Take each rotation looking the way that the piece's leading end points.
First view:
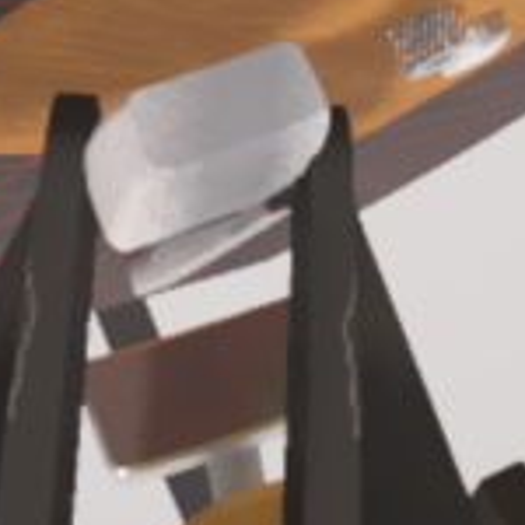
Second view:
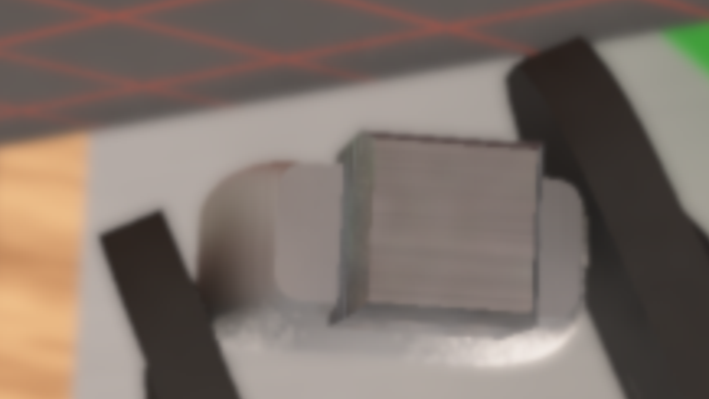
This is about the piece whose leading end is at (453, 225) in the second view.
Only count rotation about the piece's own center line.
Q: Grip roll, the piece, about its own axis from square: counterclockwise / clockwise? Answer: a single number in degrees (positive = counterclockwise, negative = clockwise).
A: 26
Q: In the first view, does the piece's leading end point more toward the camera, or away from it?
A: Away
